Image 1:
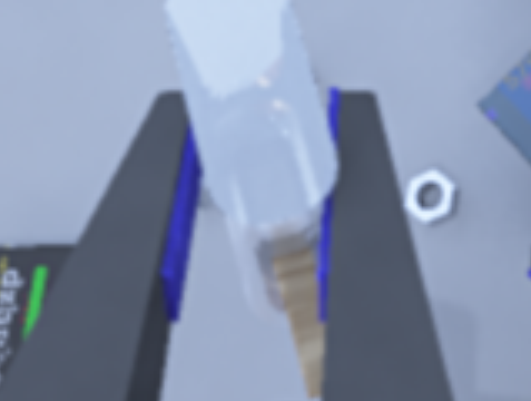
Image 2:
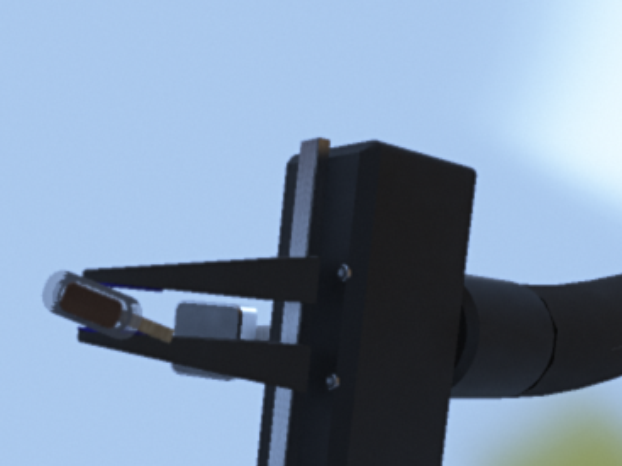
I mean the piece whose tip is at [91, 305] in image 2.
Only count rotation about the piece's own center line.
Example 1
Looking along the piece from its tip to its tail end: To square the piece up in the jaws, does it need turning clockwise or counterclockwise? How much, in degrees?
17.1° counterclockwise
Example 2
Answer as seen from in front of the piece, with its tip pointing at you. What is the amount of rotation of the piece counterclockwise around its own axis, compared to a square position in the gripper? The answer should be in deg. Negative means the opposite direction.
-17.1
